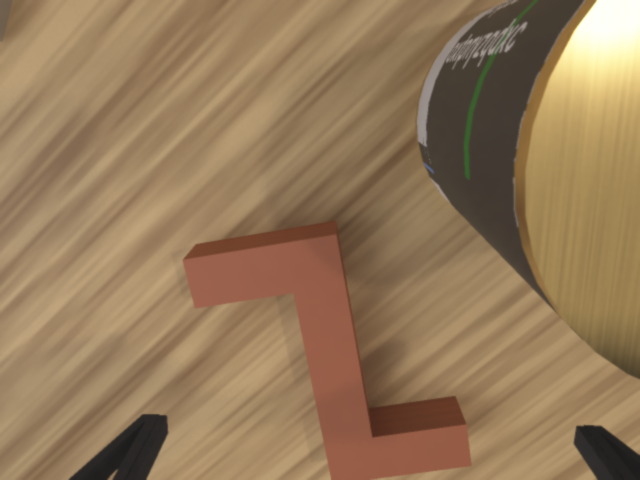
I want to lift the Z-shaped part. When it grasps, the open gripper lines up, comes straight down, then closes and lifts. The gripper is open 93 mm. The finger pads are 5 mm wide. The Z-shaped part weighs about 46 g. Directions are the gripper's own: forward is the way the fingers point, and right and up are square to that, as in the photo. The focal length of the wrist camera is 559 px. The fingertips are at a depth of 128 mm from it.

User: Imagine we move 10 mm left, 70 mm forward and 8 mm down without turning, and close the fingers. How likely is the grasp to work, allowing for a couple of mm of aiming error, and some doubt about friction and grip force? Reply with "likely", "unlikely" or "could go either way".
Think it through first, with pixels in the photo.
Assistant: Open fingertips: [198, 327] and [460, 333]
Their height above the table: 7 mm
Way in: clear.
The fingers overlap it by 12 mm from their tips.
Width at the pads: 17 mm
Once gripped, the pads press on it about 10° from head-on.
Weight: about 46 g
Center of mass: [334, 355], 9 mm horizontally from the middle of where it's gripped
The pads can hold that.
Answer: likely

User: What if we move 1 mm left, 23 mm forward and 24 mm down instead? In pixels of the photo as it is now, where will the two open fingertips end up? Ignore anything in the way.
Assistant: [194, 448] and [525, 456]

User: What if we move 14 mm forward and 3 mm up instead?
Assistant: [183, 381] and [552, 390]

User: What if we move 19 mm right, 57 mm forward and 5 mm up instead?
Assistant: [276, 307] and [562, 313]

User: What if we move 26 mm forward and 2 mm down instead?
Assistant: [195, 374] and [534, 382]
